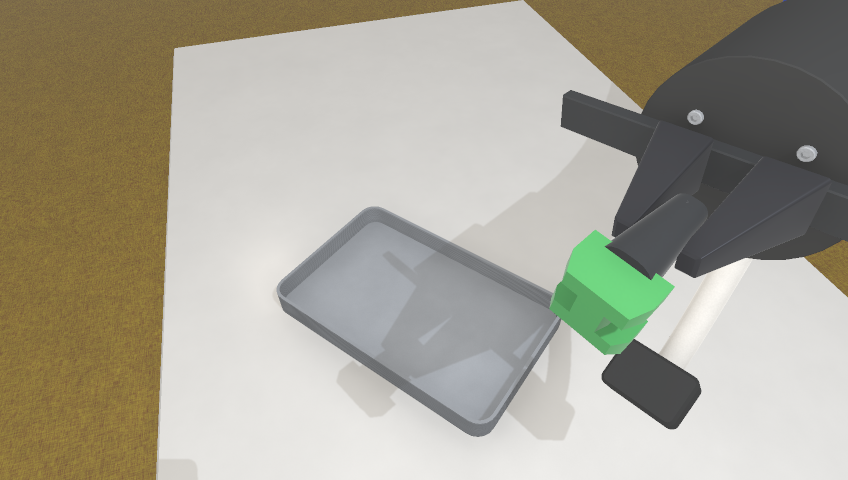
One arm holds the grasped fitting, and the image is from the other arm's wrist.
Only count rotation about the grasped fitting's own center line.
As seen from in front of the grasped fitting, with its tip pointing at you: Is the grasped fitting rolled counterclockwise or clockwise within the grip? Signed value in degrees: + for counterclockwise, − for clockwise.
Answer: -13
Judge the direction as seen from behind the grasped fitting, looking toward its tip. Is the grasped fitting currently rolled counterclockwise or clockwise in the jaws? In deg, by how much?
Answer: 13 degrees counterclockwise
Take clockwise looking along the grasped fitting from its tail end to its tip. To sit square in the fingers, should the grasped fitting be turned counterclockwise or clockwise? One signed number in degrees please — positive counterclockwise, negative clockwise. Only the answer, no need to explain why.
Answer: -13
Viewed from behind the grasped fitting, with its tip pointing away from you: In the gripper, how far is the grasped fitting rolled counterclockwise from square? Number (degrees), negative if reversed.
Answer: 13
